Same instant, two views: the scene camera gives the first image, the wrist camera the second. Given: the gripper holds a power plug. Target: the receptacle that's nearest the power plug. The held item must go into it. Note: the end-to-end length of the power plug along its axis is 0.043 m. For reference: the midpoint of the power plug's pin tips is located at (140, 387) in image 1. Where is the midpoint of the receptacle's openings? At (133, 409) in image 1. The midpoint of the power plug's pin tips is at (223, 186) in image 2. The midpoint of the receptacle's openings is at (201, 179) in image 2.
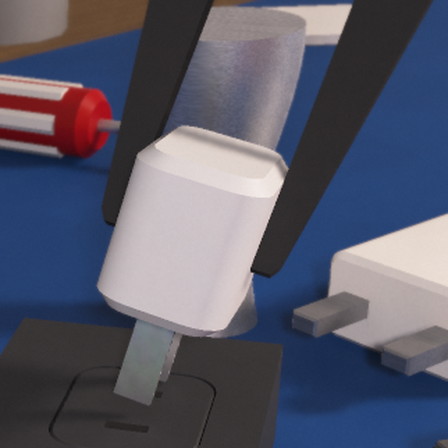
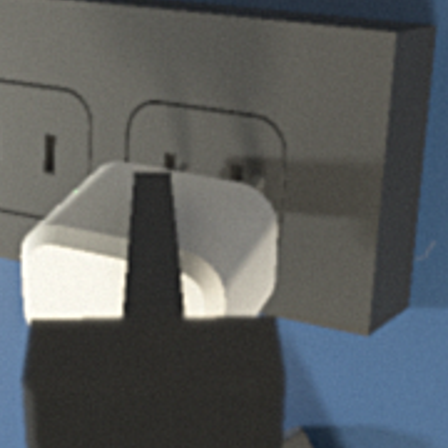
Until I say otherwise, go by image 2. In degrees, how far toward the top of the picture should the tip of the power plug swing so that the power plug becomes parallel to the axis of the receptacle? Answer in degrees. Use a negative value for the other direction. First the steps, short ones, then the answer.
Tip at (223, 186)
30 mm back along its center line: (151, 270)
If it were straight, that would be at (128, 220)
The difference has a component of 54.6 px toward the bottom of the picture
At about 6.86 px/mm, that's 54.6 / 6.86 = 8.0 mm
Its back end leans asin(8.0 / 30) = 15° that way, so its tip points toward the top of the picture
Final answer: -15
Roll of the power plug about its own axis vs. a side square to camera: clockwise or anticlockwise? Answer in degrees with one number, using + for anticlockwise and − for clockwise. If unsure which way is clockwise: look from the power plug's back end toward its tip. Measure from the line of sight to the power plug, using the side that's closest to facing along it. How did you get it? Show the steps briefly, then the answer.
Across its tip, its midline runs from (183, 179) to (263, 193)
Square to the camera, that would run from (190, 158) to (255, 214)
So it's rolled about 35° anticlockwise
Final answer: 35
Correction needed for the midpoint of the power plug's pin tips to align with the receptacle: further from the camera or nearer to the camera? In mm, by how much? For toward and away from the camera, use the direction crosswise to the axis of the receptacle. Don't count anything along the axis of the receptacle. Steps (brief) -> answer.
Image 2: tip at (223, 186), receptacle at (201, 179)
Image 1: tip at (140, 387), receptacle at (133, 409)
Let g be the gap along the axis, d the offset away from image 2's camera, and s the offset downward in image 2
s ≈ 2.2 mm
In image 2 it looks -3.0 mm out along the axis: 0.5 g + 0.87 d - 0.01 s = -3.0
In image 1 it looks 3.8 mm out along the axis: 0.88 g - 0.45 d + 0.13 s = 3.8
Solving: g = 1.7 mm, d = -4.4 mm
Final answer: Further, 4.4 mm
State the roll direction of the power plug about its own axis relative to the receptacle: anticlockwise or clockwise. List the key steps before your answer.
Across its tip, its midline runs from (183, 179) to (263, 193)
Matched to the receptacle, that would run from (183, 181) to (263, 191)
So it's rolled about 4° clockwise
Final answer: Clockwise
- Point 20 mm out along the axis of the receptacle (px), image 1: (137, 301)
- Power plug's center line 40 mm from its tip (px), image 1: (214, 167)
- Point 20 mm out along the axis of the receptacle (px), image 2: (140, 200)
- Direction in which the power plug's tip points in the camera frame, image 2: [0.38, -0.45, 0.81]
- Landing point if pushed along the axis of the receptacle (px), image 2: (227, 184)
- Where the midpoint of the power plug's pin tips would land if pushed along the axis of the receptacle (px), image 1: (139, 396)
